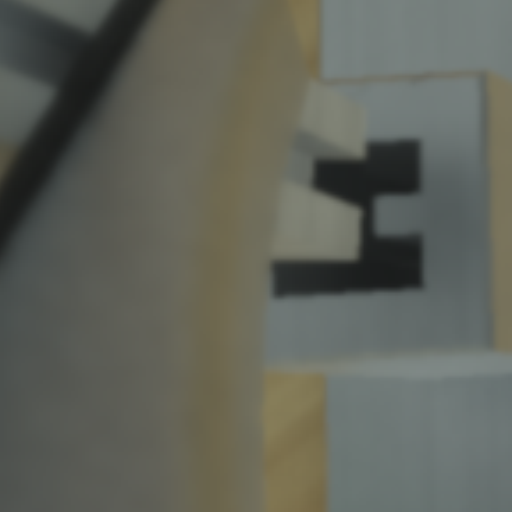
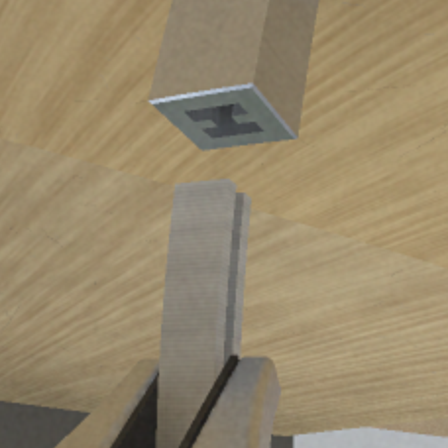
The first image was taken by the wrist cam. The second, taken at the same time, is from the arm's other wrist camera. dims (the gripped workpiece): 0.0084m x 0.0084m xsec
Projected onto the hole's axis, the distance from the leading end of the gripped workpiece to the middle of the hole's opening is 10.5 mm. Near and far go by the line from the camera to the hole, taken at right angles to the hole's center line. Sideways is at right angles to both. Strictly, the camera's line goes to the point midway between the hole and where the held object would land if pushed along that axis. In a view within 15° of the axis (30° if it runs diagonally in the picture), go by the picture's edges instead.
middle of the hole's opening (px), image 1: (346, 218)
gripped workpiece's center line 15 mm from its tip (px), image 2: (204, 295)
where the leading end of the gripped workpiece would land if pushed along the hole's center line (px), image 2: (224, 125)
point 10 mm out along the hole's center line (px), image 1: (279, 203)
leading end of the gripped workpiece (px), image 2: (213, 191)
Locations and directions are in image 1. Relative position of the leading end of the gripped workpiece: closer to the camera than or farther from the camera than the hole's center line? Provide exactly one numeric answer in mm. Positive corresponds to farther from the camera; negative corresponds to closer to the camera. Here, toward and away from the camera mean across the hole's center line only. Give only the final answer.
-0.2
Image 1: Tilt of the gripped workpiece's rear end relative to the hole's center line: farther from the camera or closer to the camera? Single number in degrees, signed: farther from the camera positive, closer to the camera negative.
+1.1
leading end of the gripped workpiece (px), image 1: (285, 183)
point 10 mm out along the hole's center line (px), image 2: (214, 184)
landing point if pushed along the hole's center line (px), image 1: (354, 200)
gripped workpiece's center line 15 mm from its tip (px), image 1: (163, 135)
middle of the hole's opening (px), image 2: (224, 121)
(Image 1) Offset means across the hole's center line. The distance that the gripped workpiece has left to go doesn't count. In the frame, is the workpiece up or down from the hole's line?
It's up from the line in the frame.
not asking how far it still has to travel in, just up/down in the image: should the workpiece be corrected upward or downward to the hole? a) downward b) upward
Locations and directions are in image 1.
a
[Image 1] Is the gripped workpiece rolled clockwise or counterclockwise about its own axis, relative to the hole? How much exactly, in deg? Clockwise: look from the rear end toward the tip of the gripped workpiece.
3.4° clockwise
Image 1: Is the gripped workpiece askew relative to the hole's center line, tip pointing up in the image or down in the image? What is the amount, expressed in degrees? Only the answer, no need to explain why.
3.2° down
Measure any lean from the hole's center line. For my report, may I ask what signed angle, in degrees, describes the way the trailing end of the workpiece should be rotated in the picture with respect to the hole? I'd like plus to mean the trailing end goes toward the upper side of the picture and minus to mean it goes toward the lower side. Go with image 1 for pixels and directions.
-3.2°
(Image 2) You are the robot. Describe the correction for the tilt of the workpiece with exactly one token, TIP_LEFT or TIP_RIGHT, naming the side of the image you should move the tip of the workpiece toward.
TIP_RIGHT
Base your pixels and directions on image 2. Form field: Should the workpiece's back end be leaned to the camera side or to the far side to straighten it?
The back end should be leaned 2.8° to the camera side.
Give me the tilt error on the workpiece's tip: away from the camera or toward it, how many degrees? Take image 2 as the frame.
Toward the camera, 2.8°
